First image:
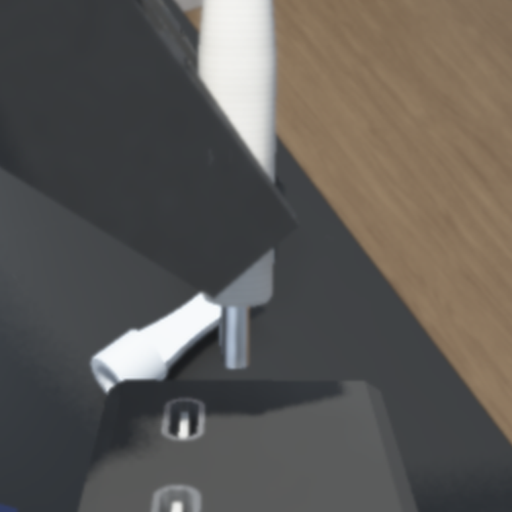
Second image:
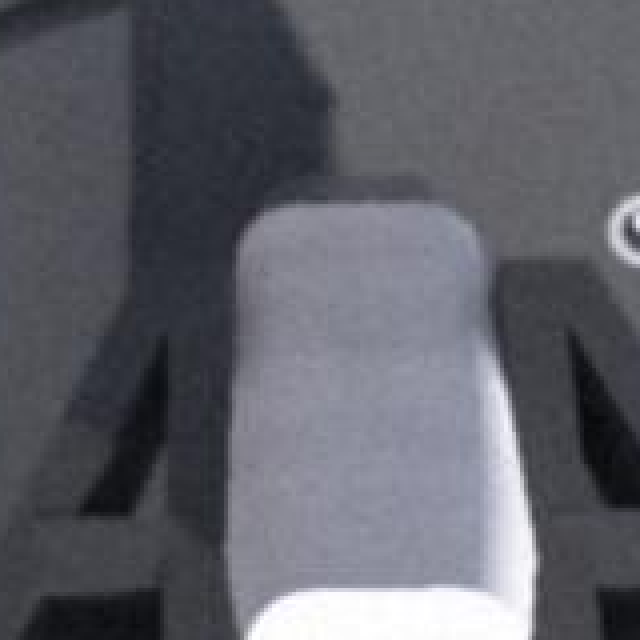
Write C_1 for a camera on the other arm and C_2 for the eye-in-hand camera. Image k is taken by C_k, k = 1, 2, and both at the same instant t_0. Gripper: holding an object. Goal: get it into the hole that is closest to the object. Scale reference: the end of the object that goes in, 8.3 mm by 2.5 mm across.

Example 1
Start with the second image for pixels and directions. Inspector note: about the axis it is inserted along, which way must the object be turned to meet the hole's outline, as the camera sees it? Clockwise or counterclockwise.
clockwise
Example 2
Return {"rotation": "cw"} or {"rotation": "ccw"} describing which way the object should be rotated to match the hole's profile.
{"rotation": "cw"}
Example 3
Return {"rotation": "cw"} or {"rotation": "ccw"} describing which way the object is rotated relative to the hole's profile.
{"rotation": "ccw"}
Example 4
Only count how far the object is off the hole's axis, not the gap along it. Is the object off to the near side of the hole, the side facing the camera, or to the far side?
near
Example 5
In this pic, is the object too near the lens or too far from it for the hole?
Too near
